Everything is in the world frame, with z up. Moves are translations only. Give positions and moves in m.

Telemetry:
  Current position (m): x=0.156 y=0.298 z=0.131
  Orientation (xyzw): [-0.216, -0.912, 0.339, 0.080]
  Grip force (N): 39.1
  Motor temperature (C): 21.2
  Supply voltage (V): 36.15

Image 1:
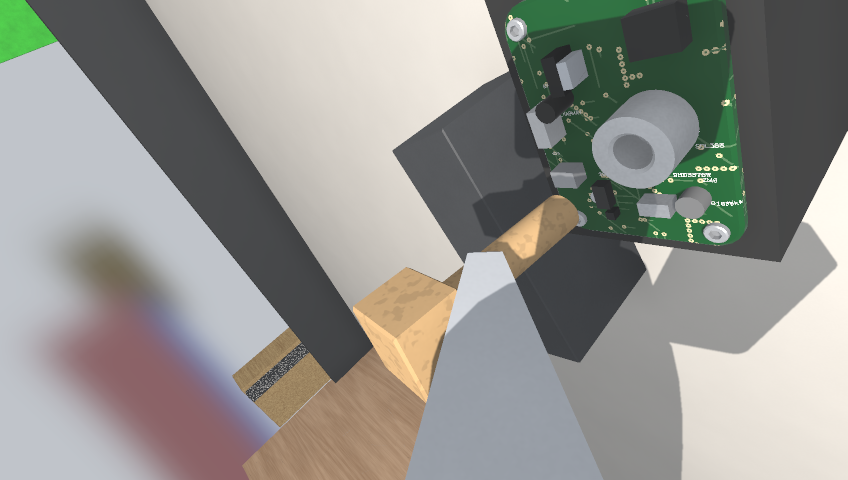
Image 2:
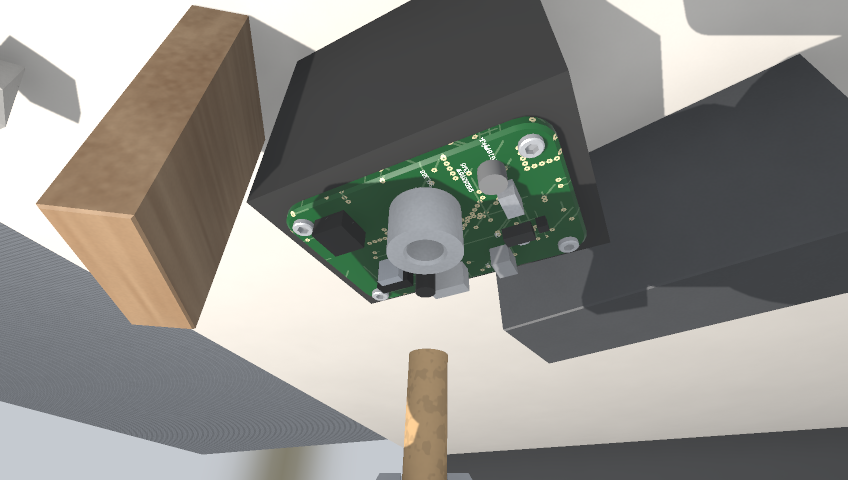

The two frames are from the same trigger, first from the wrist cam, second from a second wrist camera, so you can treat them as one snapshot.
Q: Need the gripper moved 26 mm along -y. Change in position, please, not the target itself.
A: x=0.000 y=-0.026 z=0.000
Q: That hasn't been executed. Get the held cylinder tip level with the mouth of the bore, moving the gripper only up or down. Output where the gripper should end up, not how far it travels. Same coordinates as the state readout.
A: x=0.156 y=0.298 z=0.108
